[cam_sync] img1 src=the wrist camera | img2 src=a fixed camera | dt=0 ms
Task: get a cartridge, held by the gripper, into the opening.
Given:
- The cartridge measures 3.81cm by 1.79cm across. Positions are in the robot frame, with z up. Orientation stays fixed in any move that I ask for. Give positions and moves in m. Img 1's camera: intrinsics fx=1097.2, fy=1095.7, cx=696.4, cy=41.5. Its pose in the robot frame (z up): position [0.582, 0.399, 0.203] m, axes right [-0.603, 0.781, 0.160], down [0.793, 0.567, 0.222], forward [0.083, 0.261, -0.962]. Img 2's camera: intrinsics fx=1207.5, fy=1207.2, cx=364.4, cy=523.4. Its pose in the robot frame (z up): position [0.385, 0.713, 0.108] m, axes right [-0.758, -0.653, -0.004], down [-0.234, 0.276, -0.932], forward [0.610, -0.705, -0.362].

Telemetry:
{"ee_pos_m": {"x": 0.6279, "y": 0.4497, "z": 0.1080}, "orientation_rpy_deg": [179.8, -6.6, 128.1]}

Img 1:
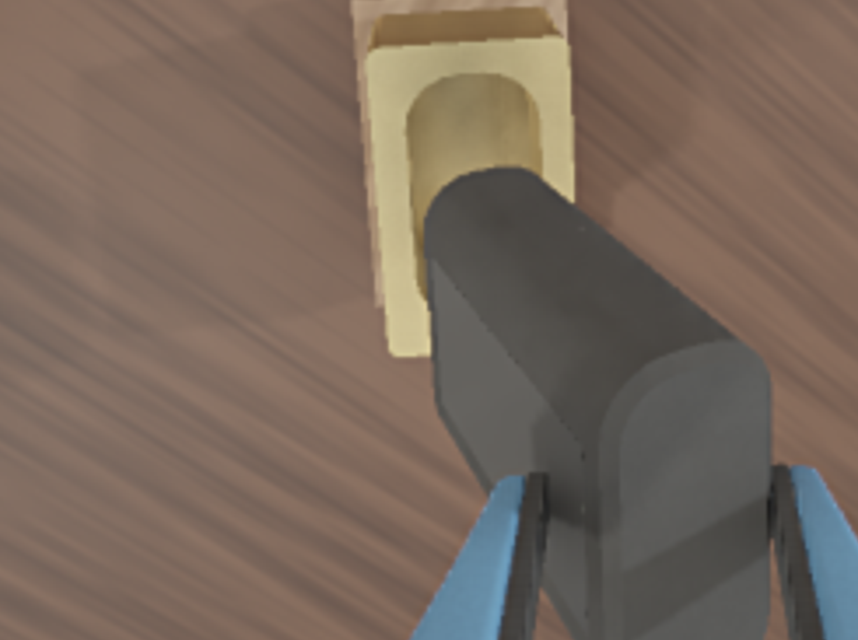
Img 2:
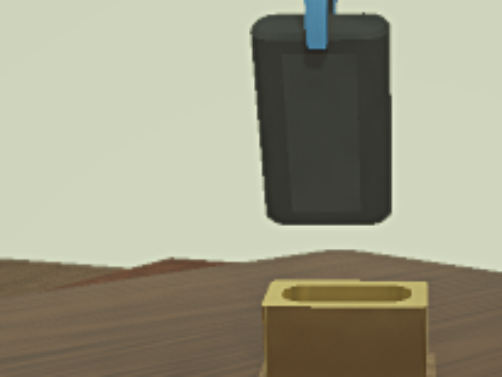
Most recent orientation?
[179.8, -6.6, 128.1]
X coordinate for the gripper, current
0.6279
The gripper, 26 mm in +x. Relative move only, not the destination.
{"x": 0.0260, "y": 0.0000, "z": 0.0000}
